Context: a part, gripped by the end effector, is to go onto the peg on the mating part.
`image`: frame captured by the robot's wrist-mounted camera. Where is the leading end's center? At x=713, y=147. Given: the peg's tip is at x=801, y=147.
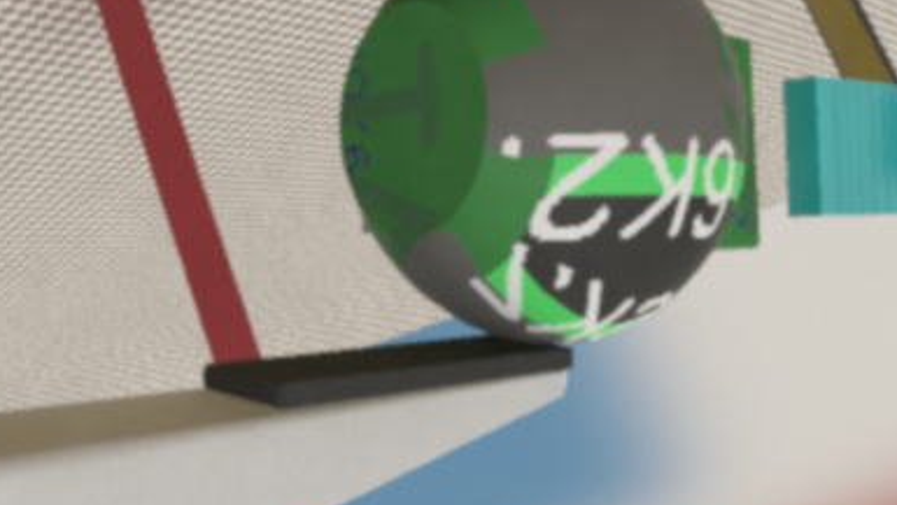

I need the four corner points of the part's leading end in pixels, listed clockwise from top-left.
x=667, y=53, x=751, y=37, x=761, y=248, x=676, y=253
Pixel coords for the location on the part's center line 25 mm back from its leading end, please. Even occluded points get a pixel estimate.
x=592, y=136
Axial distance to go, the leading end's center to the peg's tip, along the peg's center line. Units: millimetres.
14.7 mm
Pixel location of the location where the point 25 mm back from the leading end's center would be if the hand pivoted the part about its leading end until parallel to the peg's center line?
x=589, y=142
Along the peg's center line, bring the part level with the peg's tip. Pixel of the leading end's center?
x=774, y=150
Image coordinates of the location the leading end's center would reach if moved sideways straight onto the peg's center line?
x=740, y=144
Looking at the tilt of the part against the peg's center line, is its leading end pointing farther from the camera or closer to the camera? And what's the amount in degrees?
1° farther
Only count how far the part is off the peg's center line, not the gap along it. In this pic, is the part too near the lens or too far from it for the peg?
Too far
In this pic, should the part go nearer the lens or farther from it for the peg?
Nearer
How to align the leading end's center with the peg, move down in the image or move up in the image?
up
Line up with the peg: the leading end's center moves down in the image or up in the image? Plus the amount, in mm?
0.6 mm up
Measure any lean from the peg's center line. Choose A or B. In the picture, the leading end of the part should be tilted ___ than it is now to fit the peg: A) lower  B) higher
B
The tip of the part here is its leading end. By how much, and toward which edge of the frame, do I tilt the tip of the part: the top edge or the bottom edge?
2° toward the top edge
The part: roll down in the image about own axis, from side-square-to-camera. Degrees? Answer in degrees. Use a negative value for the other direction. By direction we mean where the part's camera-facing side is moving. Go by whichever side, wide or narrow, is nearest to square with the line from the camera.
-10
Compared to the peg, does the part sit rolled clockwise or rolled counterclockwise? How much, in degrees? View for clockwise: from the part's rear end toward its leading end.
1° counterclockwise
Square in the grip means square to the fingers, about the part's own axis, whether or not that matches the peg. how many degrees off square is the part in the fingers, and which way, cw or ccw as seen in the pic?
7° ccw
